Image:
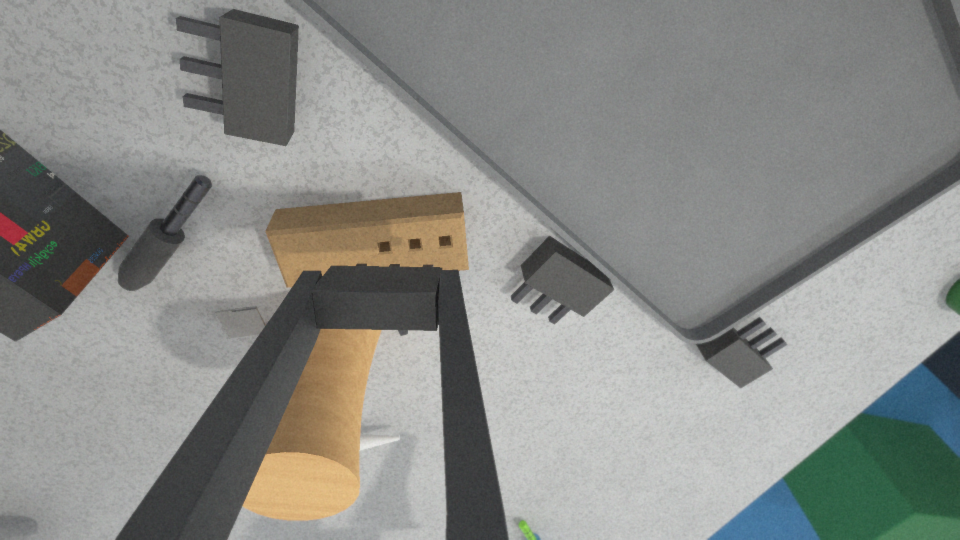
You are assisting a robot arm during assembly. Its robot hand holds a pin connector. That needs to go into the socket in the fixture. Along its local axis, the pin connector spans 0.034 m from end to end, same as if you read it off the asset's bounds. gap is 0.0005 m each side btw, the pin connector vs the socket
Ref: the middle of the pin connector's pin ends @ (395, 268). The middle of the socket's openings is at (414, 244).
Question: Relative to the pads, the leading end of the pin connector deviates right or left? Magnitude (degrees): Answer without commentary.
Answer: 3 degrees right
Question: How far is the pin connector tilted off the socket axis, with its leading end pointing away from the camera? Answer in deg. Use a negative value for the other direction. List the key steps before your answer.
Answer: Leading end at (395, 268)
30 mm back along its center line: (377, 305)
If it were straight, that would be at (390, 325)
The difference has a component of 17.0 px closer to the camera
At about 2.4 px/mm, that's 17.0 / 2.4 = 7.1 mm
Its tail end leans asin(7.1 / 30) = 14° that way, so its leading end points farther from the camera
=> 14
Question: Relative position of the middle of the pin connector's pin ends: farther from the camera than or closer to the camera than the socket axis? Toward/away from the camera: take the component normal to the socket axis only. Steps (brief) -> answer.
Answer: Leading end at (395, 268), socket at (414, 244)
Gap along the axis ≈ 17.6 mm
Pushed straight in, it lands at (397, 241)
Its miss has a component of 2.1 px closer to the camera
Scale that way ≈ 2.12 px/mm
Offset = 2.1 / 2.12 = 1.0 mm
=> Closer
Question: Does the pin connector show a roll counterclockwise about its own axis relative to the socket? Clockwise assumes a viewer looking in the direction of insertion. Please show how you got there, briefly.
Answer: Across its leading end, its midline runs from (357, 268) to (433, 269)
Matched to the socket, that would run from (357, 270) to (433, 266)
So it's rolled about 4° clockwise
=> No
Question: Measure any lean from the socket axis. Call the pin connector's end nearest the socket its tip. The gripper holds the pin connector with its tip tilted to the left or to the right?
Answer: The tip is tilted to the right.
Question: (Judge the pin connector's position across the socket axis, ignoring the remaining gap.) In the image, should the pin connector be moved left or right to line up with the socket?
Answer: Right
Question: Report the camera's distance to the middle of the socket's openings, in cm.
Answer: 19.9 cm
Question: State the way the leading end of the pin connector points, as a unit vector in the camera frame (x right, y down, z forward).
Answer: [0.03, -0.39, 0.92]
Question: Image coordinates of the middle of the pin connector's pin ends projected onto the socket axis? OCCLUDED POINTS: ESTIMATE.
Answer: (413, 271)
